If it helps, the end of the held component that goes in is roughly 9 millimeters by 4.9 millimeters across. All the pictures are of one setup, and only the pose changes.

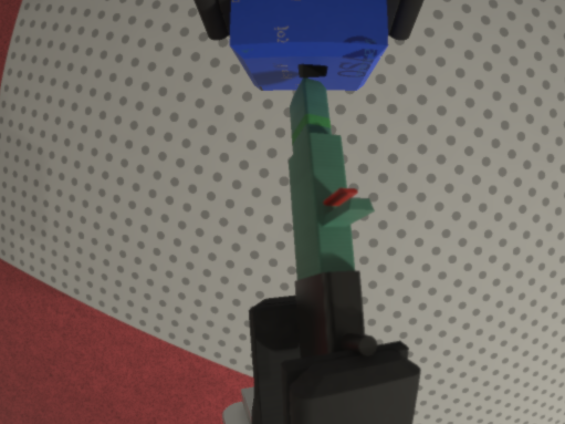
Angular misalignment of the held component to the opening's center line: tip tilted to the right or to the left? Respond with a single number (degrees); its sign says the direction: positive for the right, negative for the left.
-4.6
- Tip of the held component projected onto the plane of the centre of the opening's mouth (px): (307,74)

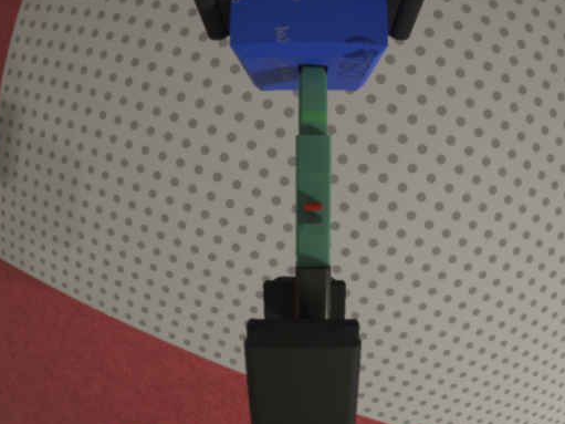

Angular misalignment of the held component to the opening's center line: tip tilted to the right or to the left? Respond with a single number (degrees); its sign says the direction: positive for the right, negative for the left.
0.0
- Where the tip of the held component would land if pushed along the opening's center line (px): (312,71)
